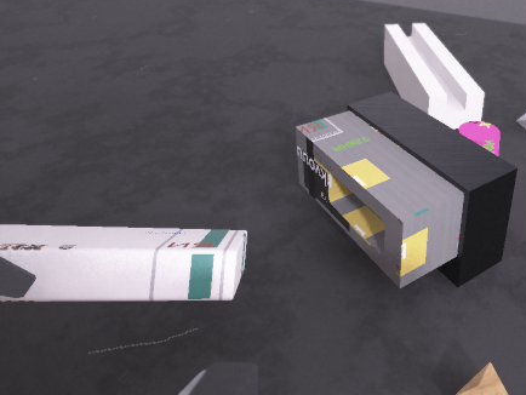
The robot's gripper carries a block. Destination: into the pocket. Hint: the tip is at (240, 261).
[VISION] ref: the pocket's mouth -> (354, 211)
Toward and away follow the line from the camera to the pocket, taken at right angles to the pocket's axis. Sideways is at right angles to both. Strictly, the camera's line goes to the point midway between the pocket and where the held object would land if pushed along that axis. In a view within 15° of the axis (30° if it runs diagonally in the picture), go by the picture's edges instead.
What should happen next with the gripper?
Swing the block's tail end 25° toward the bottom of the picture and 16° nearer to the camera, pivoting on its tip. Turn it 29° clockwise, as seen from its tail end. Shift the block 1 mm further from the camera. Then slide it straight in.
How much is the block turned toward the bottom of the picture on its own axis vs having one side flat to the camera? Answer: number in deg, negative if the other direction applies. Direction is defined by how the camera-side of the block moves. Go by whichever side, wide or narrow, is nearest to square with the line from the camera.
+13
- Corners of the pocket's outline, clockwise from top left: (327, 169), (384, 222), (383, 257), (328, 201)
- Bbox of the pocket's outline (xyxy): [327, 169, 384, 257]
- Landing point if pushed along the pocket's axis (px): (355, 211)
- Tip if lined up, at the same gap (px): (239, 260)
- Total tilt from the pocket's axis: 29°
